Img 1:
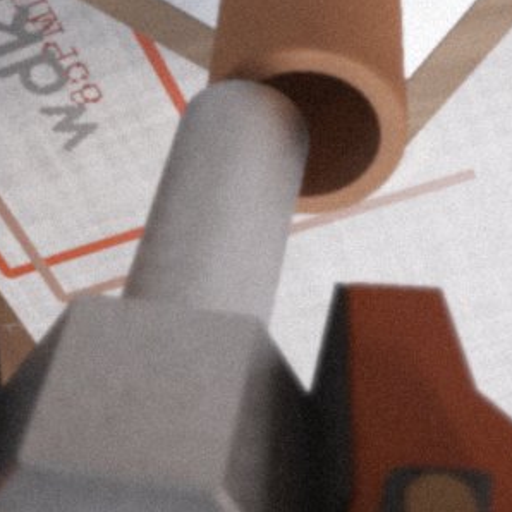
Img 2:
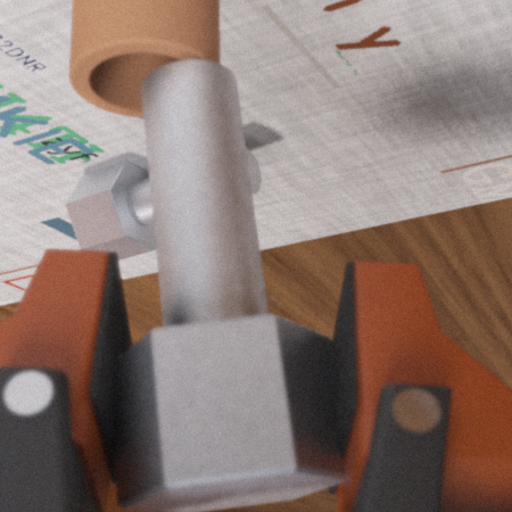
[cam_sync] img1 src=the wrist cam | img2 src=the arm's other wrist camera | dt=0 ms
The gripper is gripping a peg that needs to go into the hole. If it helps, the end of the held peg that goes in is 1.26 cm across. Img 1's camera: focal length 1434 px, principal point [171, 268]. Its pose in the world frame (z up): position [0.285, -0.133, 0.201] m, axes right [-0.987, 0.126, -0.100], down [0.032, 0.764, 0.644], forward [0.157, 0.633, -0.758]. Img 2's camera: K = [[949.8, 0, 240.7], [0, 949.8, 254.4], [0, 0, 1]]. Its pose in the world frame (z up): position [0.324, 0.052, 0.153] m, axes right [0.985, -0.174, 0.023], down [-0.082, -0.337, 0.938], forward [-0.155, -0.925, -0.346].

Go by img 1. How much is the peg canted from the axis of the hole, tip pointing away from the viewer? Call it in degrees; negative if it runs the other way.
-1

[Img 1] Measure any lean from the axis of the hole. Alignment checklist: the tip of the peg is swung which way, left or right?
right

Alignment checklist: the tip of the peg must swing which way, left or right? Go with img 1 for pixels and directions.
left

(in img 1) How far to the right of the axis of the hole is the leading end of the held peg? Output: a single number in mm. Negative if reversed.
-5.7

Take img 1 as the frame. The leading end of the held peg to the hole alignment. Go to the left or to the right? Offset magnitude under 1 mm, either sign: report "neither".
right
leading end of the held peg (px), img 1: [243, 135]
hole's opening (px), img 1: [303, 135]
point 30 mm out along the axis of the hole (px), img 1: [292, 351]
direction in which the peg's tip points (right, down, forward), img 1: [0.20, -0.65, 0.73]
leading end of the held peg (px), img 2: [189, 87]
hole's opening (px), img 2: [145, 83]
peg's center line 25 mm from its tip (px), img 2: [209, 262]
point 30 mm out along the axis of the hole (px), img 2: [142, 300]
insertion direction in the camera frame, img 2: [-0.02, -0.94, 0.35]
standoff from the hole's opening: 0.8 mm
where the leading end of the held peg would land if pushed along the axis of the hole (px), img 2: [188, 81]
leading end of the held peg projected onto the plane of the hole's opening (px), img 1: [243, 131]
